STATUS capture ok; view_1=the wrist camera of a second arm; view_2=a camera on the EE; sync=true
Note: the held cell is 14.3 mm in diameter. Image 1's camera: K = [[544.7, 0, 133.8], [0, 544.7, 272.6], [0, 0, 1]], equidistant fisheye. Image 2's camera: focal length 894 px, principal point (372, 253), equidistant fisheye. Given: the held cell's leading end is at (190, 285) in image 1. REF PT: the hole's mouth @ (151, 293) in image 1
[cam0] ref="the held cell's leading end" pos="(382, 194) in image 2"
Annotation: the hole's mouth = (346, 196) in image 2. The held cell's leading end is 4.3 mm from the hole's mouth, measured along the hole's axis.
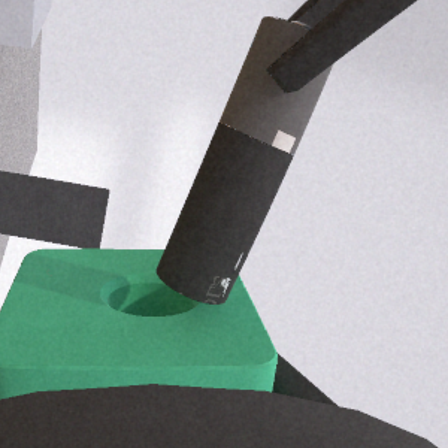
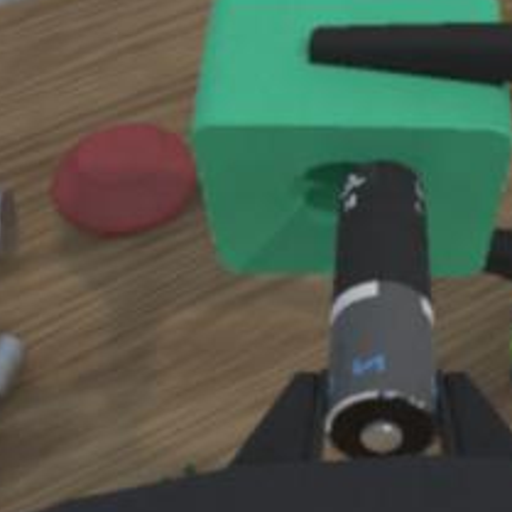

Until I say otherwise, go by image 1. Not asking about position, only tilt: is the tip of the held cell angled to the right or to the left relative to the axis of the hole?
Left

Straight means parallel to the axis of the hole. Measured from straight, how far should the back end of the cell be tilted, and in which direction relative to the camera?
2.8°, toward the camera

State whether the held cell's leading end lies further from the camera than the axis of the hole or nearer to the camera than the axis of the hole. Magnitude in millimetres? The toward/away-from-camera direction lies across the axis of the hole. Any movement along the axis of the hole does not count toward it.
Nearer, 5.3 mm

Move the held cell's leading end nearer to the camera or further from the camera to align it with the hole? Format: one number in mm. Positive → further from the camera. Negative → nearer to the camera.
+5.3
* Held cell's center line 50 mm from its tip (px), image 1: (301, 32)
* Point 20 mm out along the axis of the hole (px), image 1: (154, 195)
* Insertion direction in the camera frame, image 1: [-0.02, 0.92, 0.39]
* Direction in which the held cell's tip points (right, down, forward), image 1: [-0.36, 0.87, 0.34]
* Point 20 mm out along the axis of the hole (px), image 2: (344, 298)
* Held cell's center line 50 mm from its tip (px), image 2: (381, 432)
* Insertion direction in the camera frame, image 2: [0.01, -0.86, 0.51]
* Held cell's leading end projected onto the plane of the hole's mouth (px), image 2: (382, 173)
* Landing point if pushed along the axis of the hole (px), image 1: (189, 306)
